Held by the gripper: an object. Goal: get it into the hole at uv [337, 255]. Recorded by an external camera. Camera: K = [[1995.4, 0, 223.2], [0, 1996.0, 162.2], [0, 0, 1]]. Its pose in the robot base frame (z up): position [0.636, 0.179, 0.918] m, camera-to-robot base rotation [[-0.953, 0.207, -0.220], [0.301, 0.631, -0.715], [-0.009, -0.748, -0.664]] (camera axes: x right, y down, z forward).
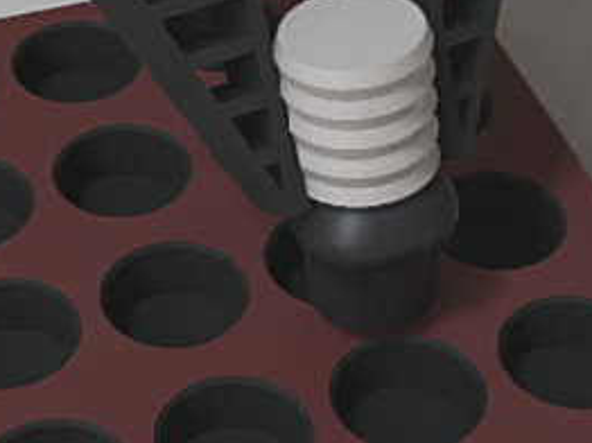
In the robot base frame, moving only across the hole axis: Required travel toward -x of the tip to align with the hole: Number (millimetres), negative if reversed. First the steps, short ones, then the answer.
Move to the right ≈ -7.5 mm, along [-0.92, 0.38, 0.00]
Move further from the camera ≈ 12.4 mm, along [-0.38, -0.92, 0.00]
x: -7.5 × -0.92 + 12.4 × -0.38 = 2.2 mm
=> -2.2
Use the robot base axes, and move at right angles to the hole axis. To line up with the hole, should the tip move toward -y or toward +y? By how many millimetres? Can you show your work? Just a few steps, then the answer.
Move to the right ≈ -7.5 mm, along [-0.92, 0.38, 0.00]
Move further from the camera ≈ 12.4 mm, along [-0.38, -0.92, 0.00]
y: -7.5 × 0.38 + 12.4 × -0.92 = -14.3 mm
=> 14.3 mm -y
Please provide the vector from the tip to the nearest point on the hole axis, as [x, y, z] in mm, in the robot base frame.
[2.2, -14.3, 0.0]
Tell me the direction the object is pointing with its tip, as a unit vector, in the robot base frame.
[-0.07, 0.11, -0.99]
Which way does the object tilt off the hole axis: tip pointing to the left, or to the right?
right
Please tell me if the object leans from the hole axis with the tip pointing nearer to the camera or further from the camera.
nearer
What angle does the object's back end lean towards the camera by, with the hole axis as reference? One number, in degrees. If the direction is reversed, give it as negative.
-4
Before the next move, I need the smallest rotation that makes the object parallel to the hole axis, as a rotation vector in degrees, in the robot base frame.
[-6, -4, 0]
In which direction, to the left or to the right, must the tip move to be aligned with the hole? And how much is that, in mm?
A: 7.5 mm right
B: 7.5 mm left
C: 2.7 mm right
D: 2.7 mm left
B
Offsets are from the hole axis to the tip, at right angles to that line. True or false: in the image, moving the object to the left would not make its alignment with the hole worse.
True
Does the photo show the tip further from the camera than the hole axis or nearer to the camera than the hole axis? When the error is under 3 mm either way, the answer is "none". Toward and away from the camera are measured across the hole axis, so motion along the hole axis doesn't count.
nearer
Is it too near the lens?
Yes
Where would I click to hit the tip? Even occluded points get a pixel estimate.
(374, 291)
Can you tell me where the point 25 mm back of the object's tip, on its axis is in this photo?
(365, 189)
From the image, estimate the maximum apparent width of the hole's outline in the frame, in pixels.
138
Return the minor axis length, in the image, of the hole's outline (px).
96
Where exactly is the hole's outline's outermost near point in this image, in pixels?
(334, 304)
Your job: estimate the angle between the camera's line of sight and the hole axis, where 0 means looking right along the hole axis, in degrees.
46
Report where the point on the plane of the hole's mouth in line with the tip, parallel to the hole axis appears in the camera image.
(373, 302)
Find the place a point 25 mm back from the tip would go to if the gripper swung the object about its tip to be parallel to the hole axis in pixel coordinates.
(379, 196)
